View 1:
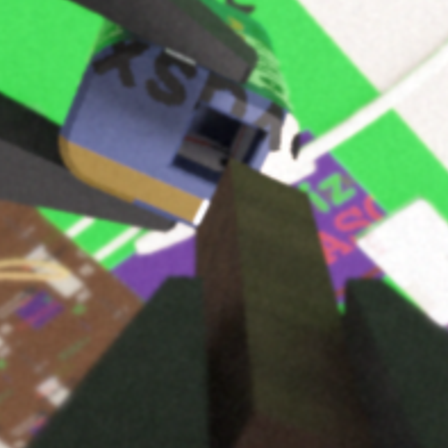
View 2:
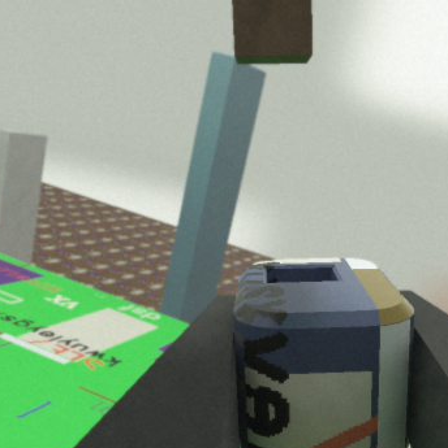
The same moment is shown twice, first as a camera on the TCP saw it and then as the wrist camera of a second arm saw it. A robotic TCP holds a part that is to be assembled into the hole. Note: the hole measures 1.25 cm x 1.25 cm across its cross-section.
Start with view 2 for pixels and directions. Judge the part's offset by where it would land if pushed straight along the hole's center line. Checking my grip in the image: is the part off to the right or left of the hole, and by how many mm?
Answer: Left, 4.2 mm
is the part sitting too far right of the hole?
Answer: no
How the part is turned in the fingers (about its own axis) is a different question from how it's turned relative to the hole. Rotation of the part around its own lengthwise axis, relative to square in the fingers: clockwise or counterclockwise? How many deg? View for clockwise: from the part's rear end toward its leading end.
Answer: 24° clockwise
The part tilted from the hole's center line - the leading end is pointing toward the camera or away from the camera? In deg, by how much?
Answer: 0°
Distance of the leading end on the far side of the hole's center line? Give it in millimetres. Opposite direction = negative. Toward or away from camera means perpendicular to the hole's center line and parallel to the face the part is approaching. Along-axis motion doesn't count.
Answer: 2.3
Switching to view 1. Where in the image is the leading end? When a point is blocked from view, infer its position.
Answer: (250, 211)
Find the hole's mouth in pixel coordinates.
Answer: (217, 149)
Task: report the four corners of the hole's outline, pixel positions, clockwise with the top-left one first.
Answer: (200, 103), (265, 133), (234, 194), (170, 166)
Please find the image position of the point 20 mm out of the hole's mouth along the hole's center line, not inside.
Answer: (220, 190)
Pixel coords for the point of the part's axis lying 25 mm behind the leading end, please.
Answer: (260, 288)
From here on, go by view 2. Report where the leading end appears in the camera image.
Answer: (272, 60)
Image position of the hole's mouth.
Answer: (301, 272)
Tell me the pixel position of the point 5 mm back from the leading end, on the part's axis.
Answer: (272, 27)
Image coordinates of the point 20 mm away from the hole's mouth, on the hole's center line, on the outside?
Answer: (299, 158)
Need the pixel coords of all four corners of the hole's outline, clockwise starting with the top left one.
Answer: (266, 266), (331, 264), (339, 280), (266, 282)
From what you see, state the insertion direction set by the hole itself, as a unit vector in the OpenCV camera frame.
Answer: [0.01, 0.96, 0.29]
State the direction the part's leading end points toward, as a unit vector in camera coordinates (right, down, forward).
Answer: [0.01, 0.96, 0.29]
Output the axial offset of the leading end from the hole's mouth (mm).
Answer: 35.9
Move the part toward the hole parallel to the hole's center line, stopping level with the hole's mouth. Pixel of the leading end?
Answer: (278, 270)
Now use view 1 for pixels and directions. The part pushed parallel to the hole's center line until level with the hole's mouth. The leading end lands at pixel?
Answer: (240, 135)
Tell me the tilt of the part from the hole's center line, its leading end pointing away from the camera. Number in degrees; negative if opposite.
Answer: 0
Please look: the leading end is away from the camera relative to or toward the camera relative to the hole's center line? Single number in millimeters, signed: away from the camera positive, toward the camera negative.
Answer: -2.2
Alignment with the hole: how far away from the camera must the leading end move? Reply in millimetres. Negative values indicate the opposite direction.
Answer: 2.2
